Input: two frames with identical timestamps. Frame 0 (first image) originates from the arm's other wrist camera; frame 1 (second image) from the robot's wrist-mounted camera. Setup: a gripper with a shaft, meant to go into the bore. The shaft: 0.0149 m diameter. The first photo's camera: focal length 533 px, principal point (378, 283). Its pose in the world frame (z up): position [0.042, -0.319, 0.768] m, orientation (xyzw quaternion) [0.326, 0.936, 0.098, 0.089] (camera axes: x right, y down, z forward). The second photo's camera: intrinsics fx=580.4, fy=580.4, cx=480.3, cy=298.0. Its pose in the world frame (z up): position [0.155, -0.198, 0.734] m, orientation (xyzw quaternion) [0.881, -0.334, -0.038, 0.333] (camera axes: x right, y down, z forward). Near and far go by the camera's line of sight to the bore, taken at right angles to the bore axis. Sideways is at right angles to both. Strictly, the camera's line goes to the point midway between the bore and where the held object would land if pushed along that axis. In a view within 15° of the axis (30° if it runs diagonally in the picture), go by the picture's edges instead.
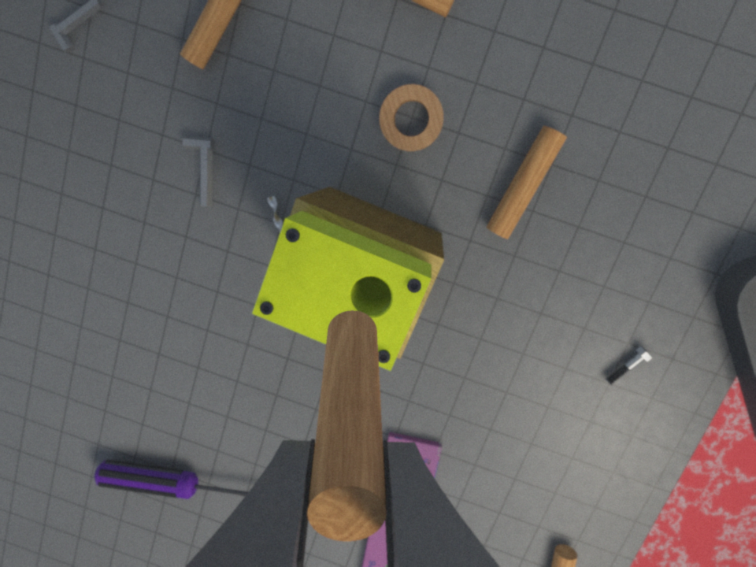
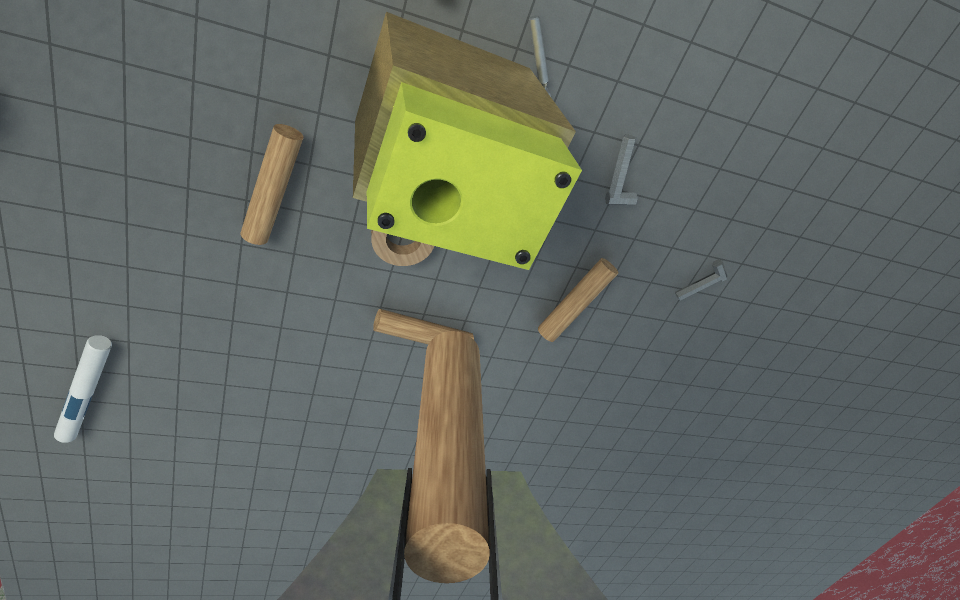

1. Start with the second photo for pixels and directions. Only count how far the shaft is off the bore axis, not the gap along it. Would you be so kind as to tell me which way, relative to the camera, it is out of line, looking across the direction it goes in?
Away from the camera

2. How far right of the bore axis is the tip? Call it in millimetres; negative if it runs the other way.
-4

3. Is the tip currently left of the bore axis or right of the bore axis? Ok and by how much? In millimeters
4 mm left

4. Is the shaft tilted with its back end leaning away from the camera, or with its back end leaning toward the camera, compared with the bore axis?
Toward

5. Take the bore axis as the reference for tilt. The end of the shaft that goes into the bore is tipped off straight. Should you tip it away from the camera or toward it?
toward

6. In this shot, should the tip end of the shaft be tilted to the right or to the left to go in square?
It should be tilted to the left.

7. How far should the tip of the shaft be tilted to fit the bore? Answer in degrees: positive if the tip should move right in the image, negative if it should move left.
-6°
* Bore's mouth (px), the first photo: (370, 296)
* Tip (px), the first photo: (352, 332)
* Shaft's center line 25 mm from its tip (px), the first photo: (350, 382)
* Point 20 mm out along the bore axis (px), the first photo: (364, 310)
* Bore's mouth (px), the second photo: (436, 202)
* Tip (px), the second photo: (452, 354)
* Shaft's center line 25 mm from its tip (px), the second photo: (451, 409)
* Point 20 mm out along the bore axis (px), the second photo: (442, 231)
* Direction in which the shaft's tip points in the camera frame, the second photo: [-0.03, -0.44, 0.90]
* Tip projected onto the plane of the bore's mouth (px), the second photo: (430, 223)
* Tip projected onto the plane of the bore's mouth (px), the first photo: (376, 277)
